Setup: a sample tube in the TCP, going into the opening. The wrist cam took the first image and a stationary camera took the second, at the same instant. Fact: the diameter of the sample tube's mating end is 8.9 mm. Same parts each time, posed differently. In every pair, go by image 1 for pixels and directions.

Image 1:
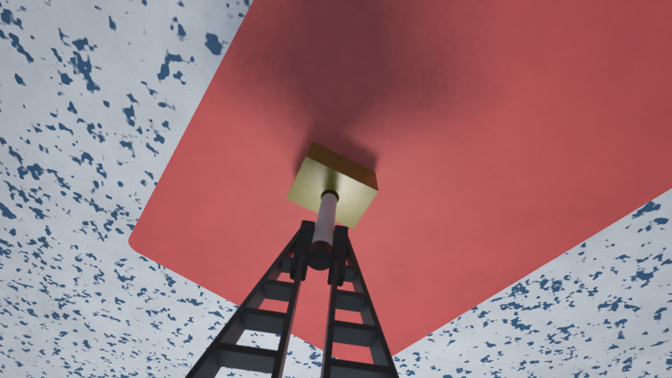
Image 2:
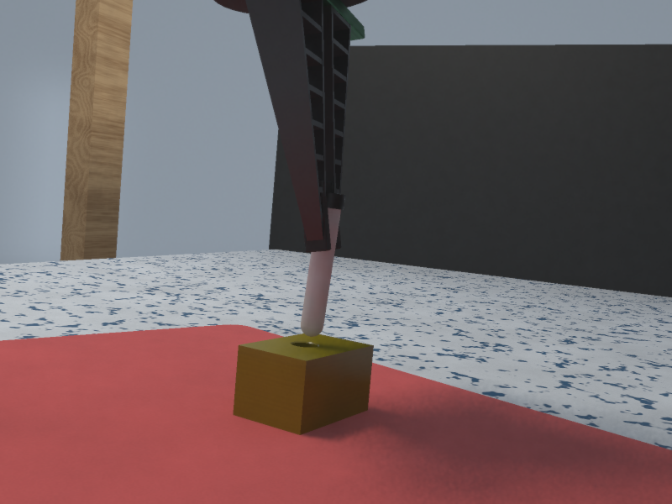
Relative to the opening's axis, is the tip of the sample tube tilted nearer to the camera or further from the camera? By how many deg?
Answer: Further, 4 degrees
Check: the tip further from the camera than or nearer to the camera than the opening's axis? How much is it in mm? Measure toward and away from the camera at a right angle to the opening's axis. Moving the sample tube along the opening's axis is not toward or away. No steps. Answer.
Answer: Nearer, 1.9 mm
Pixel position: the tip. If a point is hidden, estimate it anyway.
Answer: (329, 197)
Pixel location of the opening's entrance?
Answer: (329, 197)
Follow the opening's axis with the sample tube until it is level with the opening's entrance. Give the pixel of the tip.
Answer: (330, 194)
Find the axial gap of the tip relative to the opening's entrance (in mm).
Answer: 3.4 mm

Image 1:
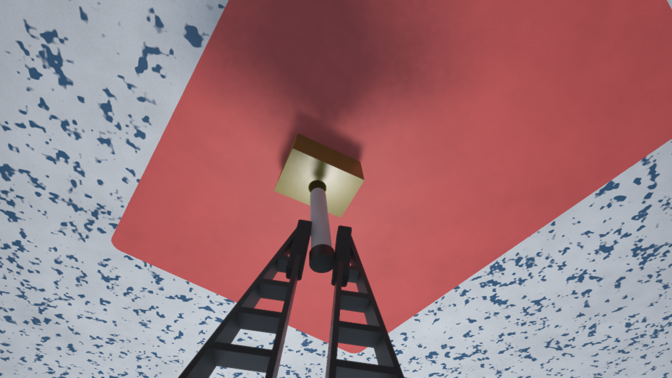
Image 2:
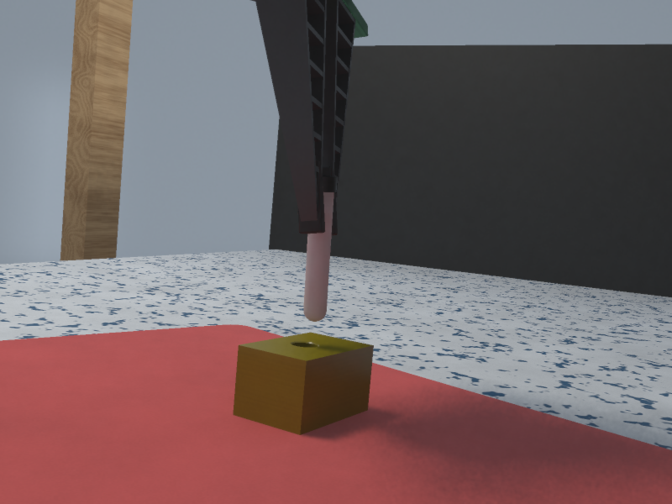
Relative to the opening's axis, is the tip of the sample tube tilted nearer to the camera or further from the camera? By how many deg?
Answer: 0 degrees
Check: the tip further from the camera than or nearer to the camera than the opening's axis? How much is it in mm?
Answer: Nearer, 3.1 mm
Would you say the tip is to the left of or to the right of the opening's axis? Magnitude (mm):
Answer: Right, 0.4 mm
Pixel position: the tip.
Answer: (317, 191)
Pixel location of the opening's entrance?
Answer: (317, 188)
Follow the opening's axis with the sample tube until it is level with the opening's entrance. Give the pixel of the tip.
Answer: (318, 183)
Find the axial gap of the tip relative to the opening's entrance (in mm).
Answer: 9.5 mm

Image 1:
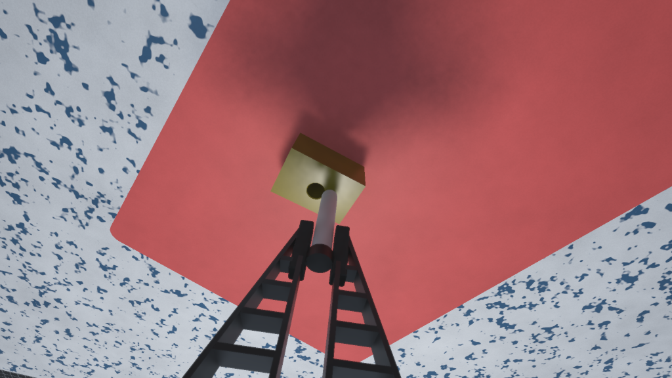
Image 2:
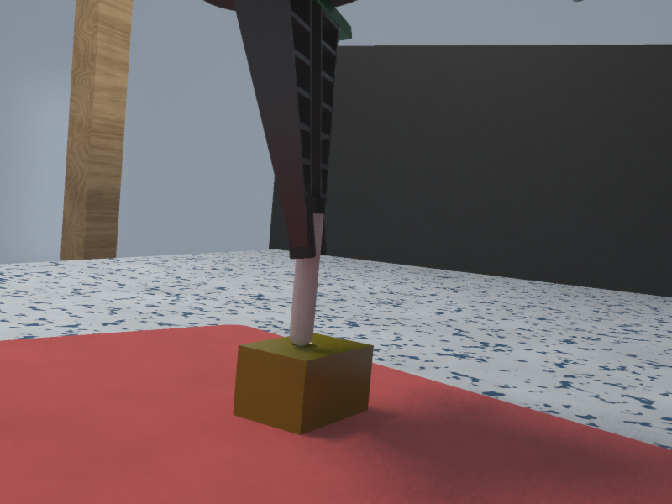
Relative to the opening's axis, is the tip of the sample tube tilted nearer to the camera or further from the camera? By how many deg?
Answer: 0 degrees
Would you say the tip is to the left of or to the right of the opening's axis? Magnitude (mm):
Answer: Right, 8.4 mm
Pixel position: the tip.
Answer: (330, 193)
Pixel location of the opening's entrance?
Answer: (315, 191)
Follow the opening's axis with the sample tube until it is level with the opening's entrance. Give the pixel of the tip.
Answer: (330, 192)
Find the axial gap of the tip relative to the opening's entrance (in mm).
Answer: 1.0 mm
